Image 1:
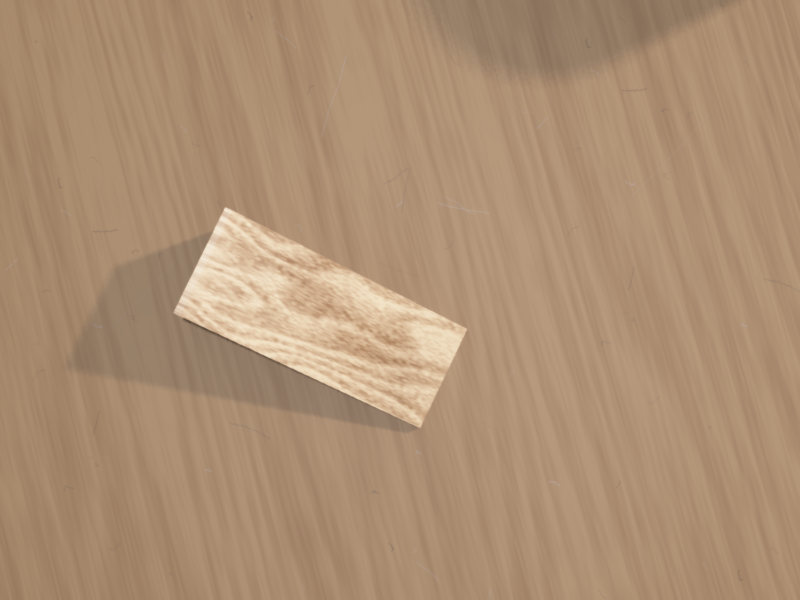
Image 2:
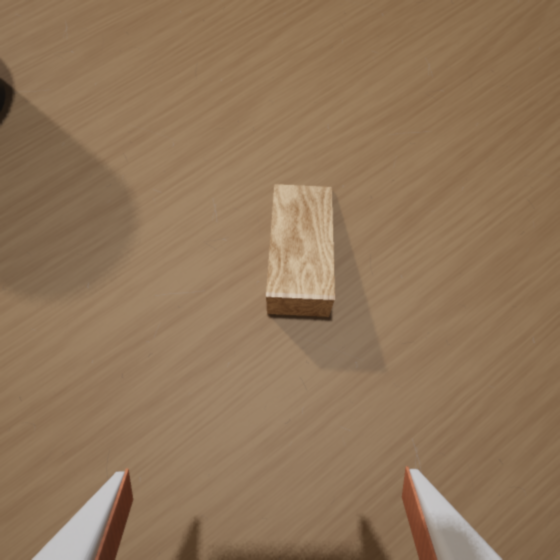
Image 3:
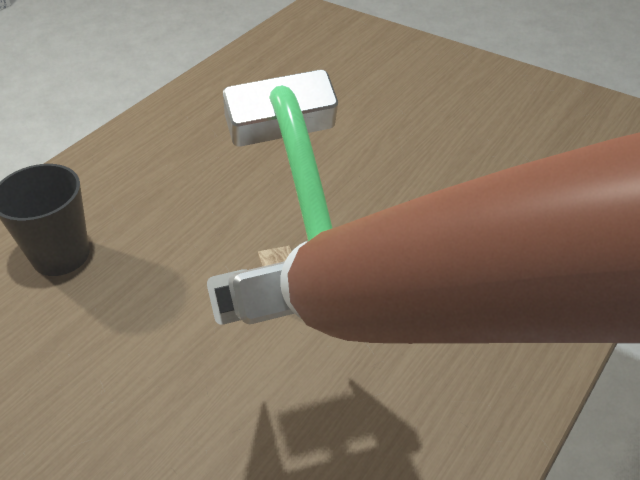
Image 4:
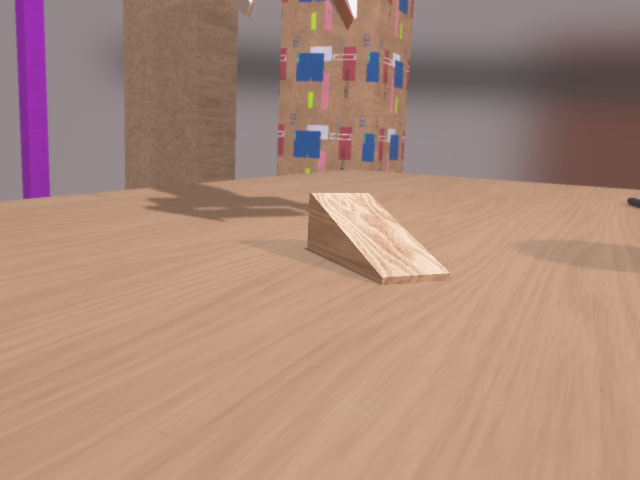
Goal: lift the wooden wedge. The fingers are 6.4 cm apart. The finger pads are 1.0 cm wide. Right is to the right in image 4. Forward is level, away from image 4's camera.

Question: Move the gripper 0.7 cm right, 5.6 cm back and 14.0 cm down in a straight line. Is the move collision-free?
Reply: No.
